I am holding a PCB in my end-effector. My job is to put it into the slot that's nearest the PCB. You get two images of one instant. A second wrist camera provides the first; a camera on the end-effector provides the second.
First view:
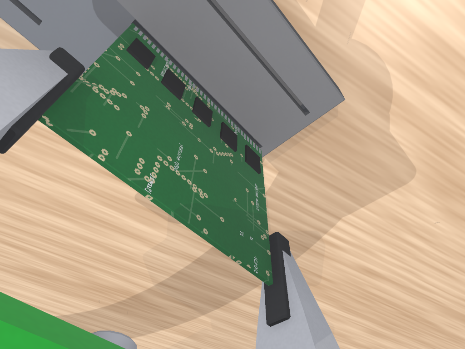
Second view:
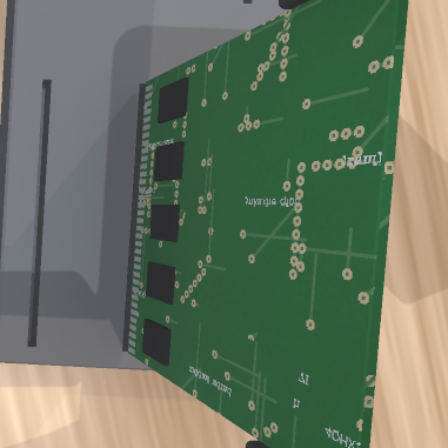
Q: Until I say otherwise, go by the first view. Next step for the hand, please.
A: It's lined up and straight, so push it straight in.
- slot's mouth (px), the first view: (204, 92)
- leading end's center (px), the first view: (203, 94)
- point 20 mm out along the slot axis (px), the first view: (199, 115)
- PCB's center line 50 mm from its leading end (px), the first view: (187, 170)
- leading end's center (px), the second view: (139, 219)
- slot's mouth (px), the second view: (135, 219)
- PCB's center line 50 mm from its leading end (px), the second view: (277, 228)
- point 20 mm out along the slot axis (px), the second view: (174, 221)
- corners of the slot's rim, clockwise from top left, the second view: (139, 86), (148, 86), (131, 349), (122, 348)
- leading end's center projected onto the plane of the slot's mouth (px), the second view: (134, 218)
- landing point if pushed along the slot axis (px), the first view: (203, 92)
